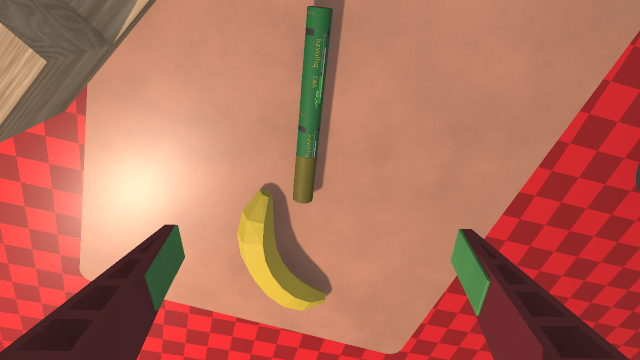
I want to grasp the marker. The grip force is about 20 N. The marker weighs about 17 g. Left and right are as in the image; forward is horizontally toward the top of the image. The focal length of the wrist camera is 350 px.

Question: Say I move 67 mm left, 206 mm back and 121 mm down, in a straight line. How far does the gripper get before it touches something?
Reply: All the way

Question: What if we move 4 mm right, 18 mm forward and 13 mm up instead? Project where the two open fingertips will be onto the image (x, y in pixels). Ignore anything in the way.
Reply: (165, 216) and (496, 221)

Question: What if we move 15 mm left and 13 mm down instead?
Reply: (153, 218) and (401, 222)

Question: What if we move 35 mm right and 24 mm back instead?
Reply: (294, 294) and (541, 297)

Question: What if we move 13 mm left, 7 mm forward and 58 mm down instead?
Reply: (195, 149) and (386, 152)

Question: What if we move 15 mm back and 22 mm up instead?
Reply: (165, 329) and (469, 333)

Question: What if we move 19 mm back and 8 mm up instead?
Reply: (183, 302) and (452, 306)
